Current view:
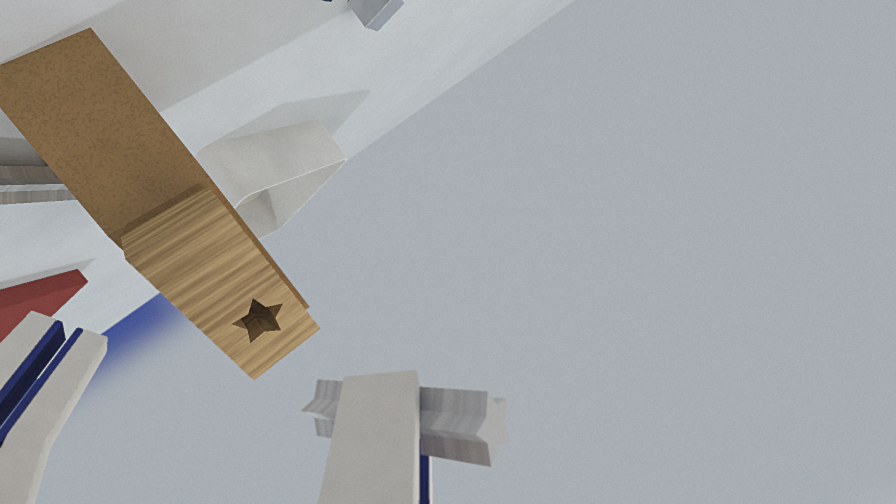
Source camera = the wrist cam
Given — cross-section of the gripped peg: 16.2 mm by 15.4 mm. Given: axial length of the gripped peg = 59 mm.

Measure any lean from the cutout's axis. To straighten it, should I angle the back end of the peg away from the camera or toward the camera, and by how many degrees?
Away from the camera, 15 degrees

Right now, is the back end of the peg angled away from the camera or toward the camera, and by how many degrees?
Toward the camera, 15 degrees

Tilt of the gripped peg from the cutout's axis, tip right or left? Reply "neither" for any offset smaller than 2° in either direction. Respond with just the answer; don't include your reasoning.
Left

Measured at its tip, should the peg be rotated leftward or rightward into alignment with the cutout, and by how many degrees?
Rightward, 28°

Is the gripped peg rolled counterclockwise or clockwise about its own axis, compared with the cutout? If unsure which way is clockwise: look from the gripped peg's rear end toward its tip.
Clockwise

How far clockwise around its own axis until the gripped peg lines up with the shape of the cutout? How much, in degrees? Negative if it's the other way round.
-11

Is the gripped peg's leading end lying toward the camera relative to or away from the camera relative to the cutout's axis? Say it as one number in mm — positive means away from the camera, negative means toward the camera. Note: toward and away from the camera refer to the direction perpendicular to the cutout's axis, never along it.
-0.1

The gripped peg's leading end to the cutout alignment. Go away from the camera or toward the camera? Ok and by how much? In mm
0.1 mm away

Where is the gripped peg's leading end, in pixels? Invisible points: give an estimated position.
[323, 405]

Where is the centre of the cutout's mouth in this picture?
[260, 320]

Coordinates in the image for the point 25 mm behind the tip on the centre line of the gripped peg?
[385, 413]

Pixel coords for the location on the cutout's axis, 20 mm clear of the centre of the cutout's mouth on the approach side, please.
[276, 345]

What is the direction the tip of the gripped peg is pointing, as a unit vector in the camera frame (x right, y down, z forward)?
[-0.82, 0.11, 0.56]

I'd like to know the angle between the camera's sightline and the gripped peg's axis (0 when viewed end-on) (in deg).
41

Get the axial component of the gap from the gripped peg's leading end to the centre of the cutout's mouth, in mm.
58.8

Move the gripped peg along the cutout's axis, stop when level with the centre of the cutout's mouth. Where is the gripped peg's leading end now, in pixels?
[264, 316]

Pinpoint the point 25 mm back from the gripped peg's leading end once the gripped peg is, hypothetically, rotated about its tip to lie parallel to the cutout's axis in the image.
[362, 463]
